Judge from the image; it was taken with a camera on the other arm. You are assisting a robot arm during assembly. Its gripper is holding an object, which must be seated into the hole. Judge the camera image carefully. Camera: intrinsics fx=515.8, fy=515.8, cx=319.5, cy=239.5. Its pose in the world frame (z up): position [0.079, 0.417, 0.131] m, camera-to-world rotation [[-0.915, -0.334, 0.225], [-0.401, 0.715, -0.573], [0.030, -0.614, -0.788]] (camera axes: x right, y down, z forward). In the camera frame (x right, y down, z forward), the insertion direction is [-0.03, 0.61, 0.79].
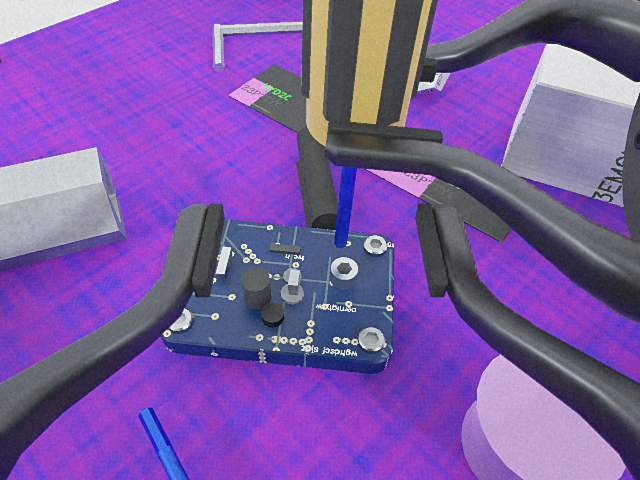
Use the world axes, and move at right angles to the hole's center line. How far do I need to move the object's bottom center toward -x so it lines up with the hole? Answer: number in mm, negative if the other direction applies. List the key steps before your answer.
Move to the right ≈ 1.7 mm, along [-0.96, -0.29, 0.00]
Move further from the camera ≈ -3.2 mm, along [0.29, -0.96, 0.00]
x: 1.7 × -0.96 + -3.2 × 0.29 = -2.6 mm
=> 2.6

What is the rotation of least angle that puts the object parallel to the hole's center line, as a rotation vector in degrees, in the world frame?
[0, 1, 0]

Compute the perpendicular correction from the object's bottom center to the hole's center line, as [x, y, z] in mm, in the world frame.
[-2.6, 2.6, 0.0]

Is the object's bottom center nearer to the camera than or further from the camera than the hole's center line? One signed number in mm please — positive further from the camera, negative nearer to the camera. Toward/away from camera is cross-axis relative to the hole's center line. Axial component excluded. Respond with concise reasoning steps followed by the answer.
Bottom at (340,244), hole at (344,268)
Gap along the axis ≈ 5.8 mm
Pushed straight in, it lands at (339,257)
Its miss has a component of 10.1 px further from the camera
Scale that way ≈ 3.1 px/mm
Offset = 10.1 / 3.1 = 3.3 mm
=> 3.3
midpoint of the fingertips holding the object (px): (332,94)
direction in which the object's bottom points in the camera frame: [-0.04, 0.61, 0.79]
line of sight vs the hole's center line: 35 deg
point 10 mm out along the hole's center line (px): (347,245)
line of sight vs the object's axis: 38 deg
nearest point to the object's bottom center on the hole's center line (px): (346,255)
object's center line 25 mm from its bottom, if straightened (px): (347,174)
